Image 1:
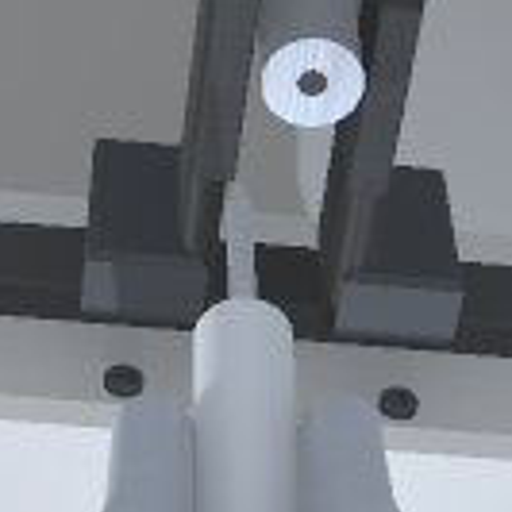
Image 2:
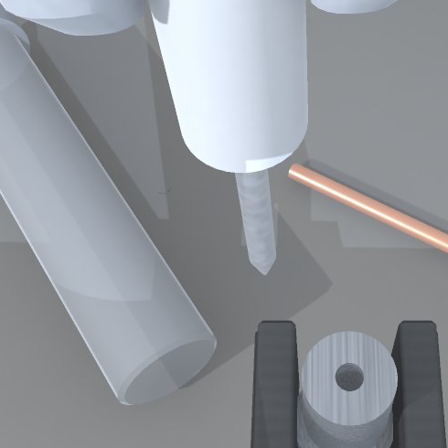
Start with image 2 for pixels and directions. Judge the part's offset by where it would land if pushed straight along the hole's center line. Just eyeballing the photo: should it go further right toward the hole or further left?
It should go further right.

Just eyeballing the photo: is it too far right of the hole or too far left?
It's too far left.

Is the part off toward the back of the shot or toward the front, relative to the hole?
Toward the back

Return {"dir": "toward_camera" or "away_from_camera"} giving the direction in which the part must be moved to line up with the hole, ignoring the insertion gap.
{"dir": "toward_camera"}
